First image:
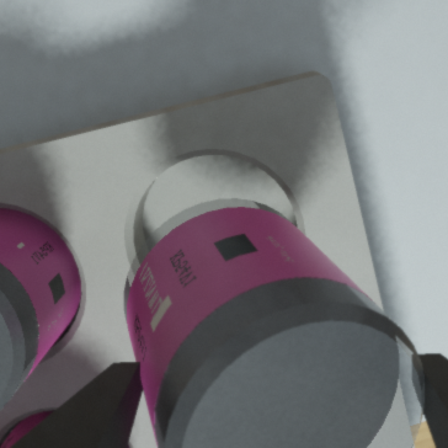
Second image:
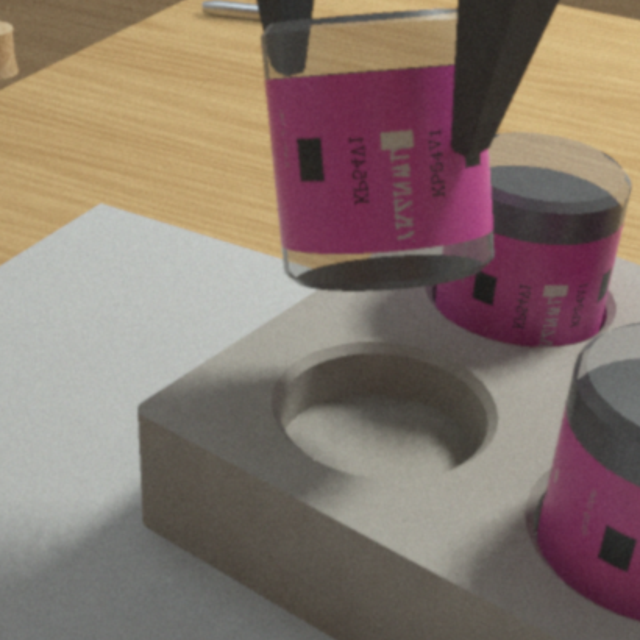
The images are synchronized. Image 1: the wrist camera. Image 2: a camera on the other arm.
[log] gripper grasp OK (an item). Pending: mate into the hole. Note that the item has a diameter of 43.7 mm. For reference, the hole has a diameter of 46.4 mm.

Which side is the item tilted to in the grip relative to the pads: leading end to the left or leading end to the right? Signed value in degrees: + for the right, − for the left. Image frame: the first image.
-19

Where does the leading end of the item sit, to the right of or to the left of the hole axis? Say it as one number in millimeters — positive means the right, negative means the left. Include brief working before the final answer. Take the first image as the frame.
Leading end at [219, 286], hole at [214, 238]
Gap along the axis ≈ 31.5 mm
Pushed straight in, it lands at [230, 243]
Its miss has a component of 16.8 px to the right
Scale that way ≈ 3.61 px/mm
Offset = 16.8 / 3.61 = 4.7 mm
Answer: +4.7

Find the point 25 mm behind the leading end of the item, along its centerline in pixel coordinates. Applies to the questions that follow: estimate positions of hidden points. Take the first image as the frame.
[254, 346]

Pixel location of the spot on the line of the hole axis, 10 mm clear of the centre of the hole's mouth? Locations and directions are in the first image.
[210, 250]

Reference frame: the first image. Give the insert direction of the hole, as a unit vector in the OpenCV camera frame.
[0.04, -0.17, 0.98]

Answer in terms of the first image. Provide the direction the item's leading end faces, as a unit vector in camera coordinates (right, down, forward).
[-0.31, -0.26, 0.91]

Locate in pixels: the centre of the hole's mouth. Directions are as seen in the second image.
[385, 404]

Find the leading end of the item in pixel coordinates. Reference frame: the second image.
[389, 271]

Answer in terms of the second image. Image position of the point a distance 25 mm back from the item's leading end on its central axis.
[380, 150]

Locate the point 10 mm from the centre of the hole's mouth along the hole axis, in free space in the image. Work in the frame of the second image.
[389, 368]

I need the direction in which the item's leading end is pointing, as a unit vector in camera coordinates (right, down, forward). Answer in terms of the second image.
[0.08, 0.96, 0.26]

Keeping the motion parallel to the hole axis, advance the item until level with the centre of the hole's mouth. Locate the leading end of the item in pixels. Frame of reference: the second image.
[376, 393]

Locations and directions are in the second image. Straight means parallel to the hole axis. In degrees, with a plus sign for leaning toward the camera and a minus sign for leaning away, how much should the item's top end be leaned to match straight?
+19°

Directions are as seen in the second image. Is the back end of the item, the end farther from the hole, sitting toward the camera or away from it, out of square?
Away from it
